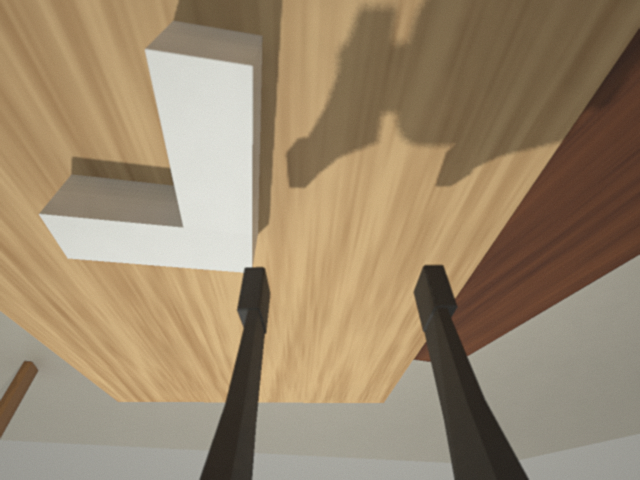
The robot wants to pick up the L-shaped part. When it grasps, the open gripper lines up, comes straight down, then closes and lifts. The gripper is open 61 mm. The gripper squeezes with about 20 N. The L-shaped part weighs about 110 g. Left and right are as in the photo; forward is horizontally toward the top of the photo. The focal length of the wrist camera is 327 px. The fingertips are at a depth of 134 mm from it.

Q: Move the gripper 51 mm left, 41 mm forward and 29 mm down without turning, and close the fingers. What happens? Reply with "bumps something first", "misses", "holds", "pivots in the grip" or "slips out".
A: holds

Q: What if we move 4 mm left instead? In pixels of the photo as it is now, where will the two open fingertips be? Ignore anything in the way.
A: (257, 280) and (406, 279)

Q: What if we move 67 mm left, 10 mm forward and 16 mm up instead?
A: (69, 305) and (243, 302)

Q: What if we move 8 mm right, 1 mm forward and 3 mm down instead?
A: (287, 272) and (434, 270)

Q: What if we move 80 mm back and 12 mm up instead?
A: (282, 379) and (390, 378)
